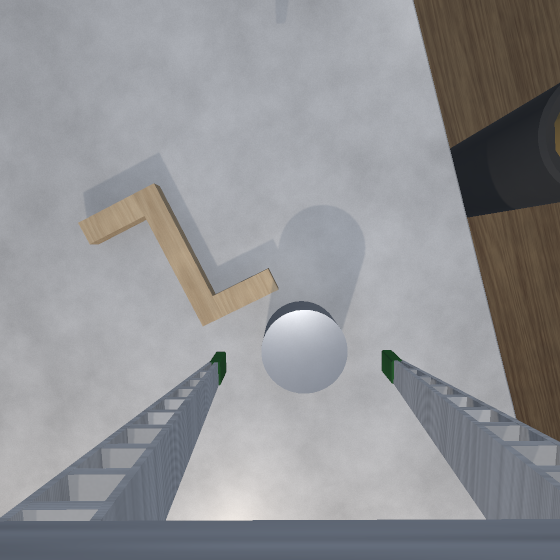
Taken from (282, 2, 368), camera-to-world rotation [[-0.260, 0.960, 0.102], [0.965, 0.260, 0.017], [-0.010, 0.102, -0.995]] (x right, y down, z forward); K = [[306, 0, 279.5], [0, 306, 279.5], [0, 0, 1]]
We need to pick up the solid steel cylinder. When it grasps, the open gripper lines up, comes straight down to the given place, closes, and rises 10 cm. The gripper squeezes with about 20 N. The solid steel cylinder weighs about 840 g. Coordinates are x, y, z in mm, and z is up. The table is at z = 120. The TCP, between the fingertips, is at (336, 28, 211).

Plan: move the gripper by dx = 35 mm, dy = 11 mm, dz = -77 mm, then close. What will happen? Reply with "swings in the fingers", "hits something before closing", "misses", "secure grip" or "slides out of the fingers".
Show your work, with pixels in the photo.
Open fingertips: (246, 370) and (350, 369)
Their height above the table: 14 mm
Way in: clear.
The fingers overlap it by 22 mm from their tips.
They meet a corner or a slope.
That's too steep for friction to hold.
Answer: slides out of the fingers
